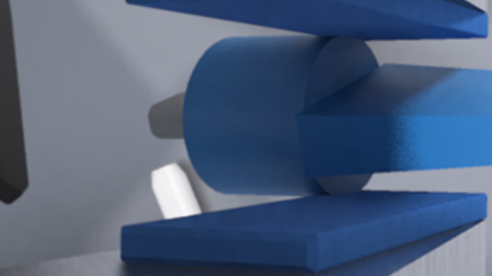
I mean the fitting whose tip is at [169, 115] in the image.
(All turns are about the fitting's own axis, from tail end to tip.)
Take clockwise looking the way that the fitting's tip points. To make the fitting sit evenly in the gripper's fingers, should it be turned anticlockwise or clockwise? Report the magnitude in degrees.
Clockwise, 18°
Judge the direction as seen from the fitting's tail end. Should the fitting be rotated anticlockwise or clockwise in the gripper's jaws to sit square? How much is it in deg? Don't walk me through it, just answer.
Clockwise, 18°
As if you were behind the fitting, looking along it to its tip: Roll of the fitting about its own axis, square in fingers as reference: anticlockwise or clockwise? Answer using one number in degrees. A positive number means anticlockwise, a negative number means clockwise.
18
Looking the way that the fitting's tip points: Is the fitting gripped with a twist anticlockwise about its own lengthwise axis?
Yes
